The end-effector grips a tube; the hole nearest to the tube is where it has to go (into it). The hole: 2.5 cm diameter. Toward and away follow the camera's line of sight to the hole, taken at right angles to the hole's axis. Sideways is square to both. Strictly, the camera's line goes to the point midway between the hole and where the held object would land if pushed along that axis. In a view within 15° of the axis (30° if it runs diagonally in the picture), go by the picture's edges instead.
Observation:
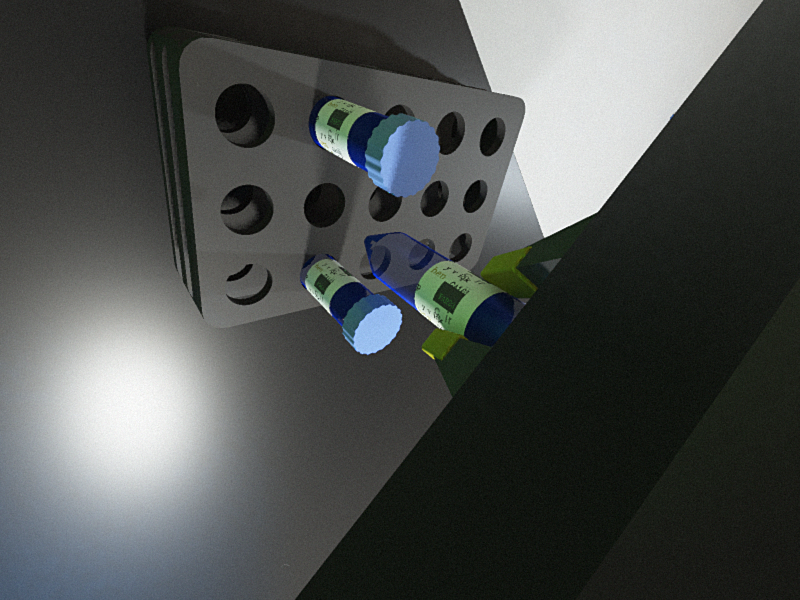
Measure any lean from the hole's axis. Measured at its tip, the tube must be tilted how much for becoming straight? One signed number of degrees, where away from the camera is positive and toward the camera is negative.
-7°

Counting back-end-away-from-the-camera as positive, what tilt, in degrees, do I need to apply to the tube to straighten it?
7 degrees

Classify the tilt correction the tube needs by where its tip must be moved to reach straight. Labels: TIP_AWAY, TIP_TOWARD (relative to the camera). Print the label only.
TIP_TOWARD

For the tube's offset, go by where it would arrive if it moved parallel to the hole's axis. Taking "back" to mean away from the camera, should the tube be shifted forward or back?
forward

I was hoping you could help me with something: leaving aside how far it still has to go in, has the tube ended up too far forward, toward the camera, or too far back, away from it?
back

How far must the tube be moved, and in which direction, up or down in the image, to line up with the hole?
1.0 mm up

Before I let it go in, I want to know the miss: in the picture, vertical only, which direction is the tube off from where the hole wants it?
Down

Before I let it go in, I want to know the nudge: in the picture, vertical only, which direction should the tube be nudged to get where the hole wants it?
Up
